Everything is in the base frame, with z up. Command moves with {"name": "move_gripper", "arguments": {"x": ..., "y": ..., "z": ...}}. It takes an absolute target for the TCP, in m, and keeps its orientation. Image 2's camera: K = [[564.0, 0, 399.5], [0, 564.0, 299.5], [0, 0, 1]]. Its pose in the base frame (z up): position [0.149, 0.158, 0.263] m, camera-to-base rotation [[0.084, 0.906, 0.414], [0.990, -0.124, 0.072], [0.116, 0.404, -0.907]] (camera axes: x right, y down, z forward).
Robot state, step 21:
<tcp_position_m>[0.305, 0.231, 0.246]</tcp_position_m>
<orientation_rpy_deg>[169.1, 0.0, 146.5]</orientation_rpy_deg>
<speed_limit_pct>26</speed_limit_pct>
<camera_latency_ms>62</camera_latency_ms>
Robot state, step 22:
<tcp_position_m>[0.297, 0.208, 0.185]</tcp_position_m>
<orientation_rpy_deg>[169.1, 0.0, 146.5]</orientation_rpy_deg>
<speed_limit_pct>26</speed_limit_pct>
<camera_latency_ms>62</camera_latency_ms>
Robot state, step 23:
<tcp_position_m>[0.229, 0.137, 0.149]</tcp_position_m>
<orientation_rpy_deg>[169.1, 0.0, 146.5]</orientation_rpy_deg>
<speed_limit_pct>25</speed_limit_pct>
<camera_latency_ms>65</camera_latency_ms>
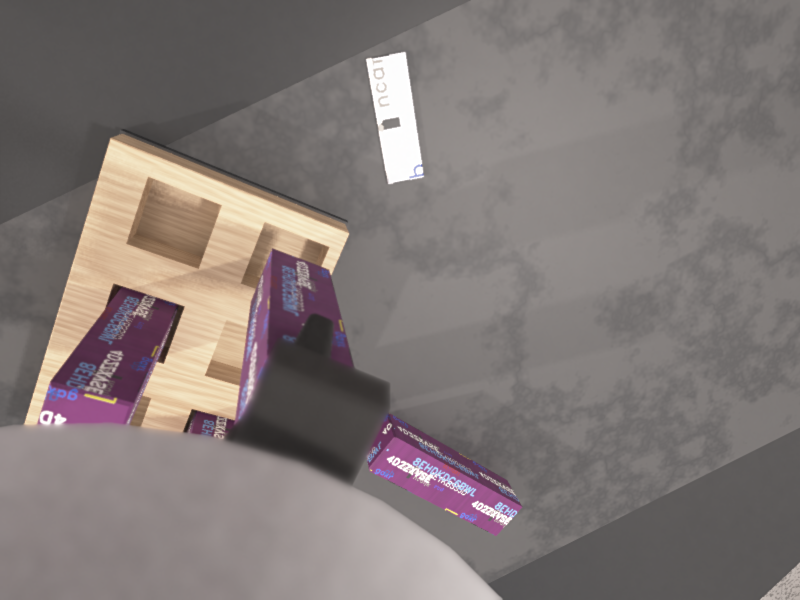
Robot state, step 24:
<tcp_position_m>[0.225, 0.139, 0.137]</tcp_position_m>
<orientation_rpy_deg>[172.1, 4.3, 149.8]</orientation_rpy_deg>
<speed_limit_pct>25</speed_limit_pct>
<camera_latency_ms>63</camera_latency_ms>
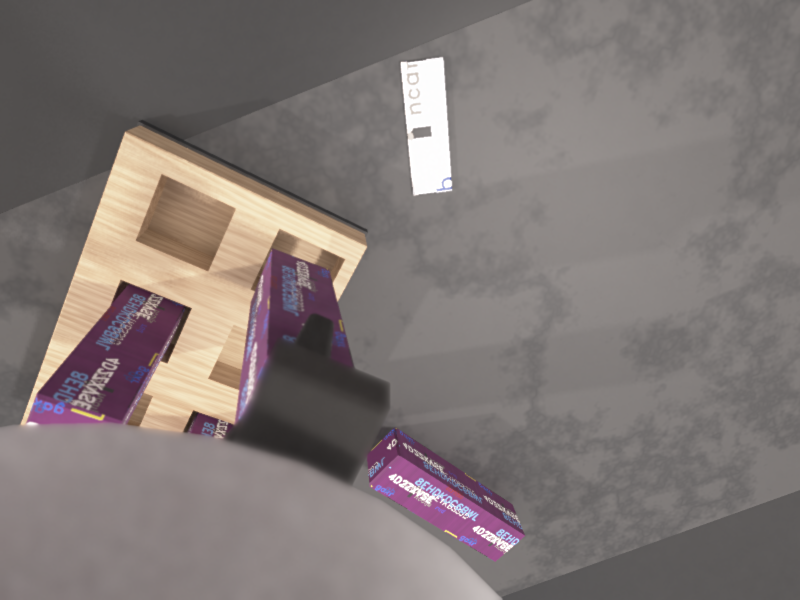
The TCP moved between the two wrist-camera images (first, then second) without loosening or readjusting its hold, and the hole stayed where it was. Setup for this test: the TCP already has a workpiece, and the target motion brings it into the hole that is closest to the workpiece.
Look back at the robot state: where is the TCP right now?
[0.225, 0.139, 0.137]

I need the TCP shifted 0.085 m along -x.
{"name": "move_gripper", "arguments": {"x": 0.140, "y": 0.139, "z": 0.137}}

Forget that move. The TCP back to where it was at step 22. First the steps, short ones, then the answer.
Now at [0.225, 0.139, 0.137]
Move by [0.072, 0.069, 0.048]
x: 0.225 + 0.072 = 0.297
y: 0.139 + 0.069 = 0.208
z: 0.137 + 0.048 = 0.185
=> {"name": "move_gripper", "arguments": {"x": 0.297, "y": 0.208, "z": 0.185}}
